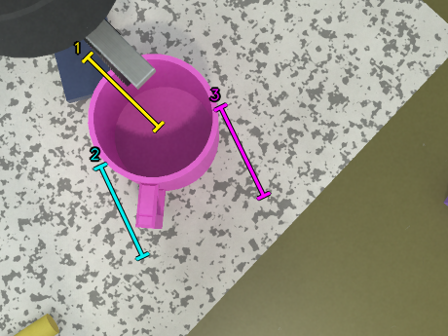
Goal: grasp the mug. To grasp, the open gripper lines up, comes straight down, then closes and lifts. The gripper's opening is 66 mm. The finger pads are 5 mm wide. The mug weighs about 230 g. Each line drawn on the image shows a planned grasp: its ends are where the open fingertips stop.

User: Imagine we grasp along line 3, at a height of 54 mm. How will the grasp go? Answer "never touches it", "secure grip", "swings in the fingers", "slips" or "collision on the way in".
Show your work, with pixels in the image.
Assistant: Open fingertips: [220, 107] and [263, 195]
Way in: a finger hits the mug at [212, 91].
Answer: collision on the way in
